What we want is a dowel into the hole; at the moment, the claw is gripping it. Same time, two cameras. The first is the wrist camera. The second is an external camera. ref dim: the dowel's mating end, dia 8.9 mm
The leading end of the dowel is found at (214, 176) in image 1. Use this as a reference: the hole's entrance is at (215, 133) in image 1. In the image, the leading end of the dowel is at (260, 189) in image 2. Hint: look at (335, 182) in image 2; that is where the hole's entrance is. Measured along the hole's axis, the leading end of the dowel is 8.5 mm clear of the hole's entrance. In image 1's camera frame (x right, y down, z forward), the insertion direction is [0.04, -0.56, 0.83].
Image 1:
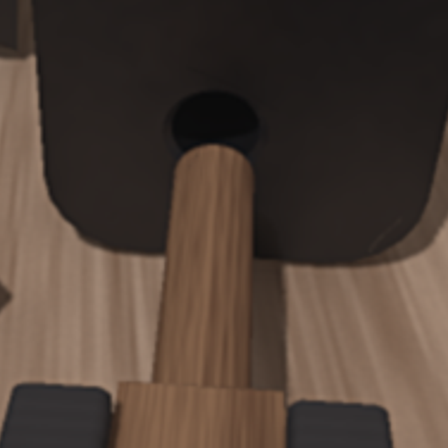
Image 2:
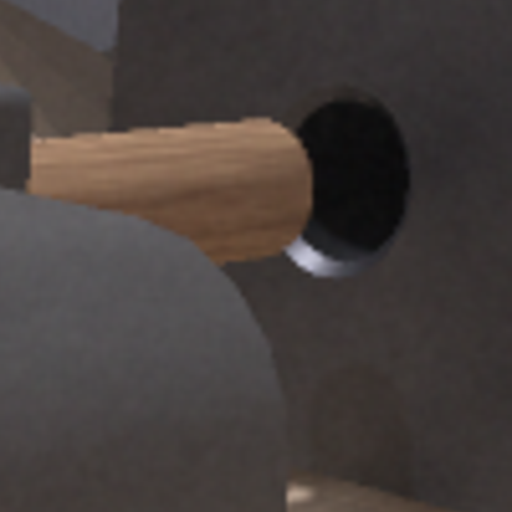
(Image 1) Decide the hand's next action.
It's lined up and straight, so slide it straight in.
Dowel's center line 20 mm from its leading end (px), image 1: (206, 307)
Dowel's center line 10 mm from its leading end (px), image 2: (162, 200)
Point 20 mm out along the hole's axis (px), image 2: (145, 204)
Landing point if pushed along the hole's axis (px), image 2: (338, 180)
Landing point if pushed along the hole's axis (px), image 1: (216, 132)
